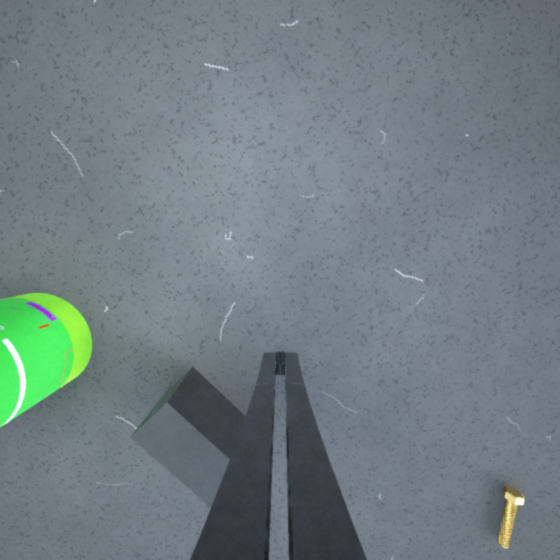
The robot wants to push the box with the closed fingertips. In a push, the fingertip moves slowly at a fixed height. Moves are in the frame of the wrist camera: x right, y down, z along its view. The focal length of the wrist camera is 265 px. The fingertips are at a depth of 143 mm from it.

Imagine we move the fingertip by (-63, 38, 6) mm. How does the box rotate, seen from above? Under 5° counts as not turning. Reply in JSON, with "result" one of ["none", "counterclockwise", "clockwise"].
{"result": "counterclockwise"}
